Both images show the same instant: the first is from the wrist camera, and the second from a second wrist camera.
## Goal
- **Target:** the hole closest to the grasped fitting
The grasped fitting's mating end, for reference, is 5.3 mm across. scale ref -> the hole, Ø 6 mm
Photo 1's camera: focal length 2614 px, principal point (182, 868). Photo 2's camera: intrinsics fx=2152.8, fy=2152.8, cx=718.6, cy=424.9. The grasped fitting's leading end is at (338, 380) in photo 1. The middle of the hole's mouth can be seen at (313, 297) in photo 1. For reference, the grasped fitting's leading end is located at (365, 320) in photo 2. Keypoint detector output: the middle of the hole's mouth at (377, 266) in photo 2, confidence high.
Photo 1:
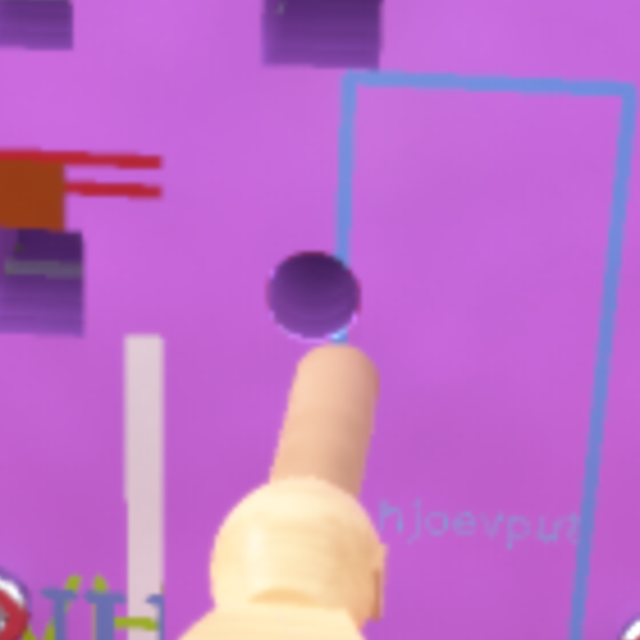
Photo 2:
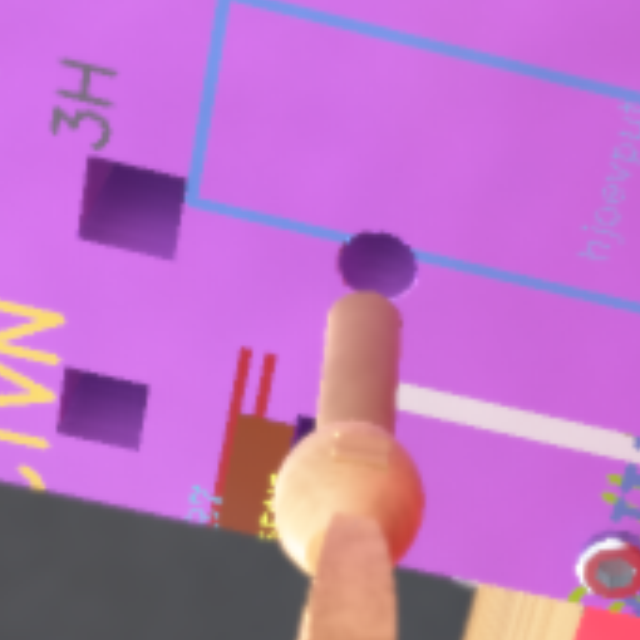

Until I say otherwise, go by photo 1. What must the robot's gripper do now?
Swing the grasped fitting's back end 5° to the near side, pivoting on its tip. Shift the grasped fitting 0.0026 m left. Then guide it straight in.
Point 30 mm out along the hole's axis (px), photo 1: (265, 511)
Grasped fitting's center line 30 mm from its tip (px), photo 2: (341, 595)
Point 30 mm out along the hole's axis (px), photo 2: (320, 493)
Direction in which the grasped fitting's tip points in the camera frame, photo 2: [-0.08, -0.60, 0.80]
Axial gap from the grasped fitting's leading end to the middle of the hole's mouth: 0.0121 m
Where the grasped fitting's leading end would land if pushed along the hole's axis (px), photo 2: (385, 238)
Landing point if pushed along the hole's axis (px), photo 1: (353, 301)
